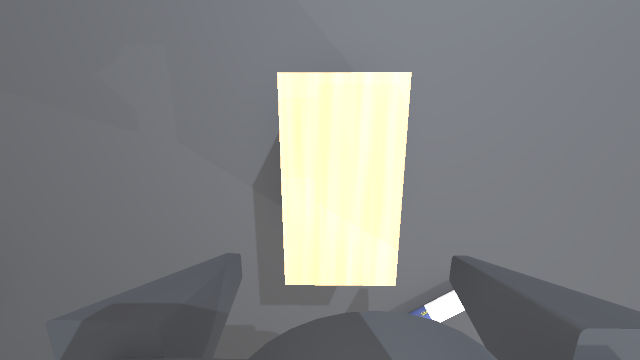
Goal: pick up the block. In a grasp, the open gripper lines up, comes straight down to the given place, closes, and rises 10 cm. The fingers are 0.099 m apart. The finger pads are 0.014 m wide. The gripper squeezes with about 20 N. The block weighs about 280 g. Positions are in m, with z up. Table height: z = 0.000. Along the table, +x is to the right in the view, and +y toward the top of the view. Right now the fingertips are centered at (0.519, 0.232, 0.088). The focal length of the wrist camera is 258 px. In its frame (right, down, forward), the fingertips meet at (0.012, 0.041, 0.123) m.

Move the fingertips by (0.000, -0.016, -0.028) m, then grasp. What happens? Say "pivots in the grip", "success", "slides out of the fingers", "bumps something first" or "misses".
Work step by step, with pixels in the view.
Open fingertips: (258, 263) and (425, 265)
Their height above the table: 0.060 m
Way in: clear.
The fingers overlap it by 0.026 m from their tips.
Width at the pads: 0.053 m
Once gripped, the pads press on it head-on.
Weight: about 280 g
Center of mass: (337, 170), 0.049 m horizontally from the middle of where it's gripped
The pads can hold that.
Answer: success

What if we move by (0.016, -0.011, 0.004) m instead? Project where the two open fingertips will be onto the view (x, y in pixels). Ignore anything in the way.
(274, 292) and (487, 294)

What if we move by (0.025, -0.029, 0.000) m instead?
(295, 318) and (495, 321)

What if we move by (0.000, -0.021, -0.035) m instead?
(261, 264) and (419, 266)

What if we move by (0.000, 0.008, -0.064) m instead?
(268, 205) and (409, 206)
